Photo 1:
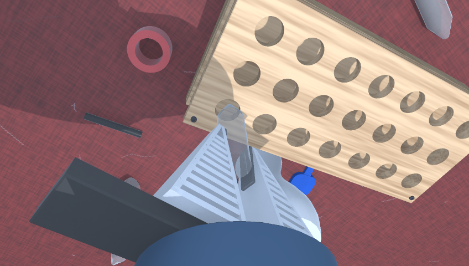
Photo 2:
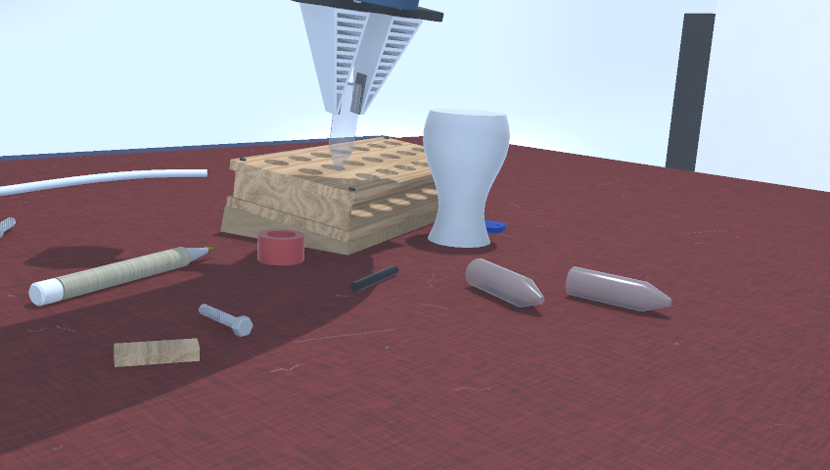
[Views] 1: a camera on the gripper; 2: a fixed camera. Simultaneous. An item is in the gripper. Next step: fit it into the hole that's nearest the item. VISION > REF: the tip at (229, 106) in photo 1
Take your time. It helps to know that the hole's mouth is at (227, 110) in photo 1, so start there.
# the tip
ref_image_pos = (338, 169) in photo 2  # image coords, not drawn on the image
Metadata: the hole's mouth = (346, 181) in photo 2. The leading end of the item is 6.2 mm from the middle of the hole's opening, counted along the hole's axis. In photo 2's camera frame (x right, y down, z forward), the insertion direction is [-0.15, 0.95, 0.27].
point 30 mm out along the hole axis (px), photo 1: (229, 138)
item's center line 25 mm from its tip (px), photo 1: (231, 130)
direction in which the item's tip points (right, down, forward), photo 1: [-0.06, -0.57, 0.82]
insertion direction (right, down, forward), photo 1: [-0.06, -0.57, 0.82]
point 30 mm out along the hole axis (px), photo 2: (352, 134)
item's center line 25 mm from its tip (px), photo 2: (343, 130)
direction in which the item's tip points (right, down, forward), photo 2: [-0.15, 0.95, 0.27]
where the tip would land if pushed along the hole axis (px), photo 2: (336, 179)
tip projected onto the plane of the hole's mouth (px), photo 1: (229, 101)
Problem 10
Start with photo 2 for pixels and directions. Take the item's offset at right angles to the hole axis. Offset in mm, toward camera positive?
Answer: -1.4 mm
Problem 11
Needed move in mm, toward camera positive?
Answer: 1.4 mm
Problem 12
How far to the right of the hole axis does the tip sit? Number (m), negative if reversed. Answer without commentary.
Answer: -0.0059
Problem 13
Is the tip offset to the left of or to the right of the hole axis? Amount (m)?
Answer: 0.0059 m left
